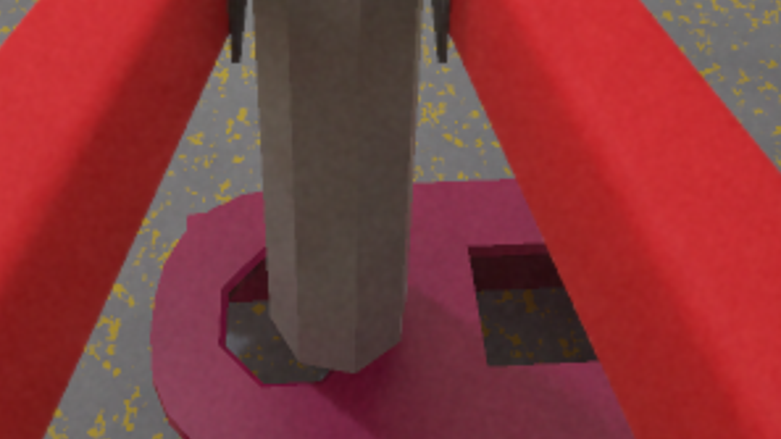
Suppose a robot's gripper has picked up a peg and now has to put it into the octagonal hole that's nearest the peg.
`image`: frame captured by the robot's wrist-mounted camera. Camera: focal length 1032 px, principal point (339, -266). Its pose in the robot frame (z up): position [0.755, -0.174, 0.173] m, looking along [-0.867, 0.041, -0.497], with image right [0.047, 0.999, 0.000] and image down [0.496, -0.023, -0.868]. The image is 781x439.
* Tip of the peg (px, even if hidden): (339, 307)
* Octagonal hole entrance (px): (291, 312)
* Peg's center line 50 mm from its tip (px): (339, 65)
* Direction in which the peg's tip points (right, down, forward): [0.00, 0.87, 0.50]
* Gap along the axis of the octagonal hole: 2.4 mm
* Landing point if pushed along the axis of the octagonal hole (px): (339, 317)
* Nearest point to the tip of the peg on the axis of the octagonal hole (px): (290, 302)
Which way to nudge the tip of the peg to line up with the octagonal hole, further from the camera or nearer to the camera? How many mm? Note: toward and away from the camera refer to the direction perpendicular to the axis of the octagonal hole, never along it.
Further, 1.0 mm
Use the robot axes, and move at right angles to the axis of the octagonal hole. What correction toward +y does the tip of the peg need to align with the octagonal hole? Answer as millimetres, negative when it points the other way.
-7.1
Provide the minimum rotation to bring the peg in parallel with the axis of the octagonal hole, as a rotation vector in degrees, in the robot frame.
[0, 0, 0]
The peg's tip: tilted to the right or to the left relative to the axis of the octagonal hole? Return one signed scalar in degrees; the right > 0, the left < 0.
0
